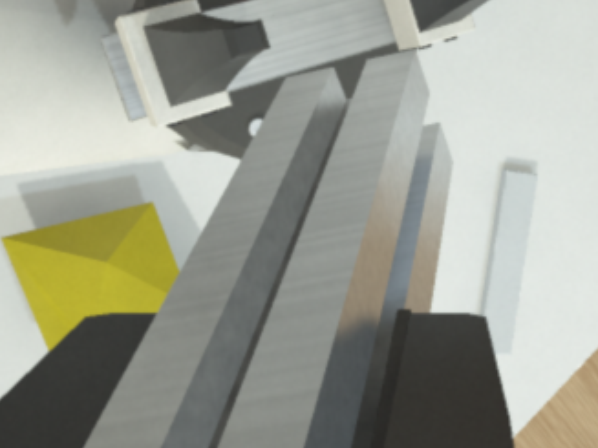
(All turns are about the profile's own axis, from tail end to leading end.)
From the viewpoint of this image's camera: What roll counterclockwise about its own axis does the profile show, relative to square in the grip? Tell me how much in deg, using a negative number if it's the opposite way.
+13.5
